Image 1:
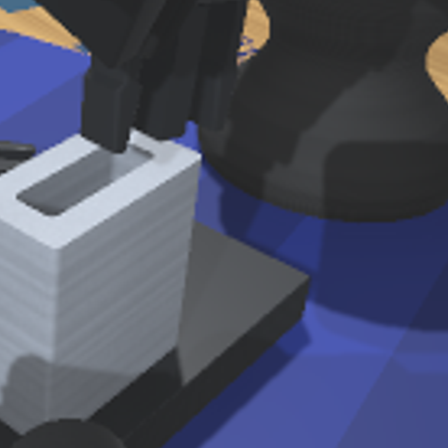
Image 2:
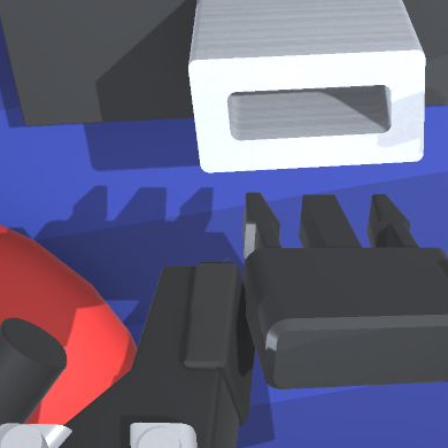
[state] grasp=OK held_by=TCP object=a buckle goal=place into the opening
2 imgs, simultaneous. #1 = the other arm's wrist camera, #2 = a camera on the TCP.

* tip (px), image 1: (153, 132)
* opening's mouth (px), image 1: (87, 175)
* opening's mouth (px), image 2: (310, 113)
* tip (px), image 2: (315, 214)
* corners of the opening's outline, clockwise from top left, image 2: (226, 92), (391, 84), (391, 132), (231, 141)
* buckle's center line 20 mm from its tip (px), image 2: (347, 281)
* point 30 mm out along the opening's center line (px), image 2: (322, 207)
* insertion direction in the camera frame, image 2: [-0.11, -0.59, 0.80]
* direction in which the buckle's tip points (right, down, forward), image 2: [-0.26, -0.55, 0.80]
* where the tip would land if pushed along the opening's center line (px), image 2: (311, 178)
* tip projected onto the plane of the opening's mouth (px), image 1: (145, 206)
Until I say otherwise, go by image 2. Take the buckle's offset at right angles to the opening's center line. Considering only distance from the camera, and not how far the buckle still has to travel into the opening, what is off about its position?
It is too far from the camera
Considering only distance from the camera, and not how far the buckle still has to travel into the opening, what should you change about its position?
Move it closer to the camera
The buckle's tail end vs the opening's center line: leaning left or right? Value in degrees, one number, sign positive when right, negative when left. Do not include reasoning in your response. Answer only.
9
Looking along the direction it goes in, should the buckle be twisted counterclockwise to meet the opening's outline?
Yes.
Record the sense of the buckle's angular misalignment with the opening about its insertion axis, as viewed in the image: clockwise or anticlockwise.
clockwise
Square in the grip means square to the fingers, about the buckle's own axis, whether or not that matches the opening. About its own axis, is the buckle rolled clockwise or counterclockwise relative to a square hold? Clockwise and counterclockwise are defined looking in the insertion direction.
clockwise
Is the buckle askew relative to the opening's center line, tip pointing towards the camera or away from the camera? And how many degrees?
1 degree away
